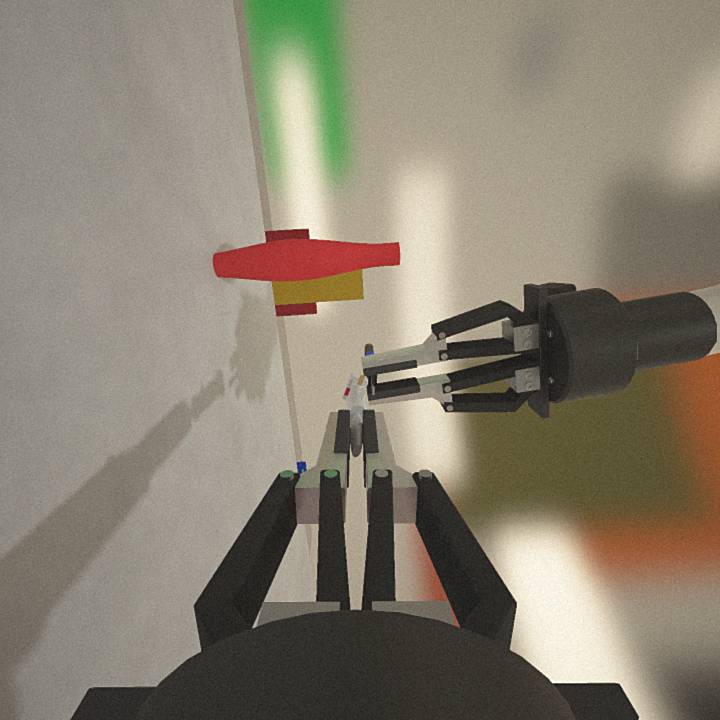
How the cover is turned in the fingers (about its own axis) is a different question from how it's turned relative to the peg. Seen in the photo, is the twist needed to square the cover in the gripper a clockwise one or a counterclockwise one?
It's a counterclockwise twist.

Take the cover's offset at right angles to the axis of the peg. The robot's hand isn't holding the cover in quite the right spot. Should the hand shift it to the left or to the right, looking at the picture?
It should shift it to the right.

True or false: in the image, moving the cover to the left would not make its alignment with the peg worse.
False

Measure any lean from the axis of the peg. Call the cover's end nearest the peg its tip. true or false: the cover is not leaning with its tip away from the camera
false

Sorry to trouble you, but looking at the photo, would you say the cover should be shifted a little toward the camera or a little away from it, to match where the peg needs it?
away

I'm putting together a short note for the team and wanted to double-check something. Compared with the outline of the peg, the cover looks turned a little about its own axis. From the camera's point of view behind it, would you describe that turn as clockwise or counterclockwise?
Clockwise

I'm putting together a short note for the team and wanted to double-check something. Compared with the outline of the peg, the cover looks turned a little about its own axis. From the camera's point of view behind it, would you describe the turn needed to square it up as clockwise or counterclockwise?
Counterclockwise
